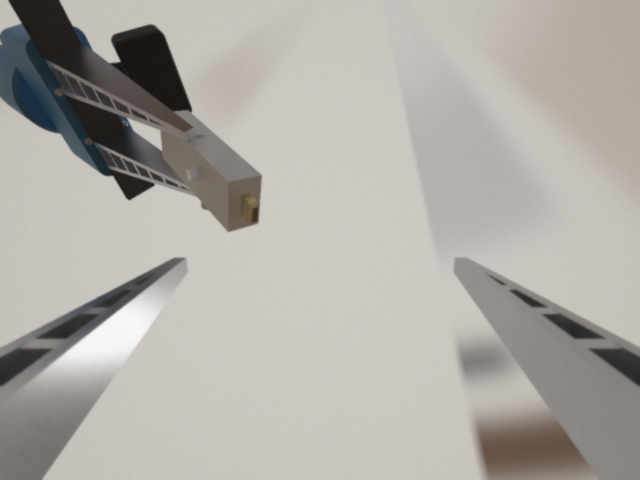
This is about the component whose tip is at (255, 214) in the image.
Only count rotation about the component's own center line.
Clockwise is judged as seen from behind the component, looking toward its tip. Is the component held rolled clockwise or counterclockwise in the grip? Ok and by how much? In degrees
17 deg counterclockwise
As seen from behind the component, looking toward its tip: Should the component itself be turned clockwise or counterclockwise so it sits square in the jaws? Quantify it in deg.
17 deg clockwise
